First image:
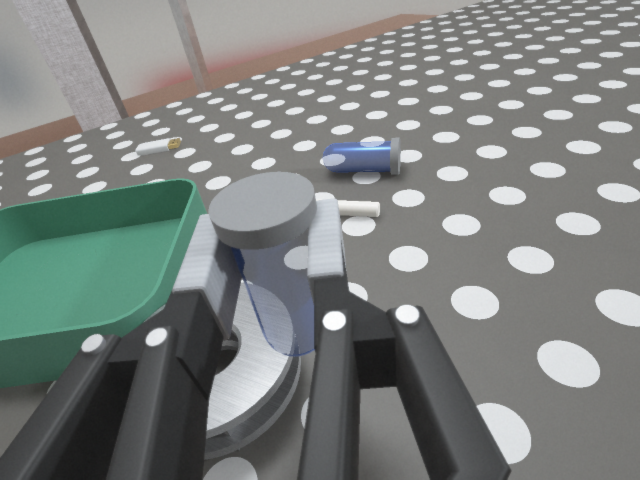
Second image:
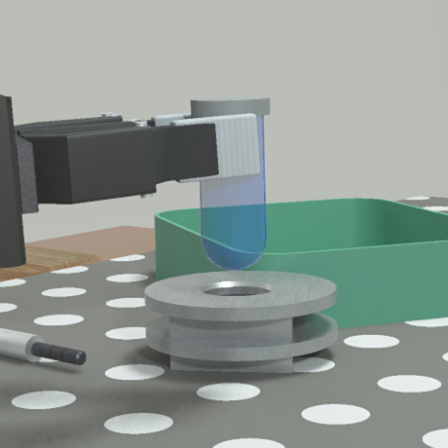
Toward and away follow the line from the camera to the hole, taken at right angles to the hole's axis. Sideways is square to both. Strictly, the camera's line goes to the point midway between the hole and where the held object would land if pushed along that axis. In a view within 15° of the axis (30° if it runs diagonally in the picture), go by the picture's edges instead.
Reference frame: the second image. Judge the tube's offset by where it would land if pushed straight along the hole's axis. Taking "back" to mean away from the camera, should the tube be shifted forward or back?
back

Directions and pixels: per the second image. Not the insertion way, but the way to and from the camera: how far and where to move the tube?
51.1 mm farther from the camera

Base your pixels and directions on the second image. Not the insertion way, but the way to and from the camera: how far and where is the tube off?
51.1 mm too close to the camera

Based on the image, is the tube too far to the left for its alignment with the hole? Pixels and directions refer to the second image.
Yes
